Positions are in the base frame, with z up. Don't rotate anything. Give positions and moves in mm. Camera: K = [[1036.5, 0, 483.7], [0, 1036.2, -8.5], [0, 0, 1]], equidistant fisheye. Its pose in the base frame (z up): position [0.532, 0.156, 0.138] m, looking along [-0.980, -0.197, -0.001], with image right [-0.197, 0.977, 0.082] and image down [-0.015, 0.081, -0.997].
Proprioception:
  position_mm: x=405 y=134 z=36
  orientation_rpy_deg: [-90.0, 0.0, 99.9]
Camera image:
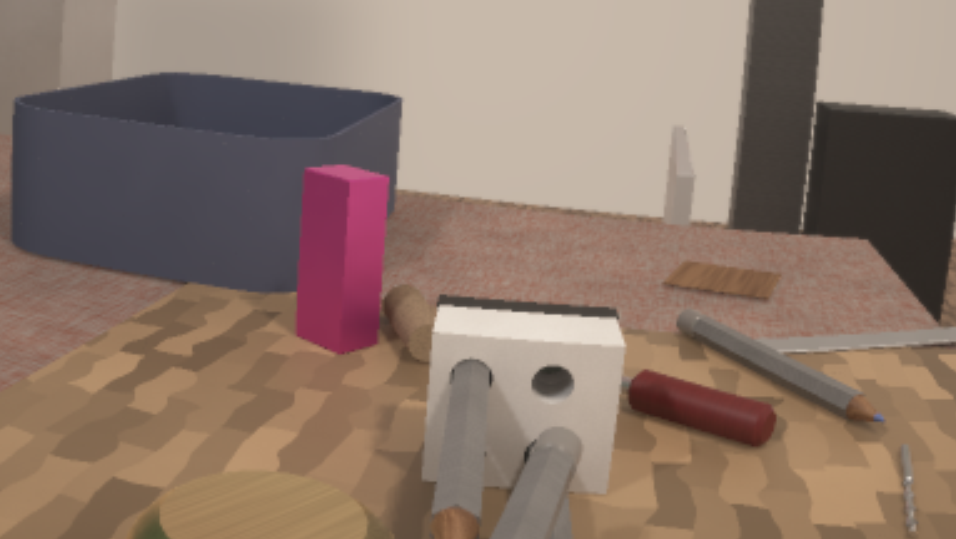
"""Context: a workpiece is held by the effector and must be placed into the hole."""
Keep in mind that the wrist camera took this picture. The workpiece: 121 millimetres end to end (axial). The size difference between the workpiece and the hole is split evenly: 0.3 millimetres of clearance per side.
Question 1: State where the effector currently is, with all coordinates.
x=405 y=134 z=36

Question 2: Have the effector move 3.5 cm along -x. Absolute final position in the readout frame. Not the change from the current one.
x=370 y=134 z=36

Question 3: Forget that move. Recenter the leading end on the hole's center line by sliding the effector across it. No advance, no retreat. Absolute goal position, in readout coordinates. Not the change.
x=405 y=134 z=35
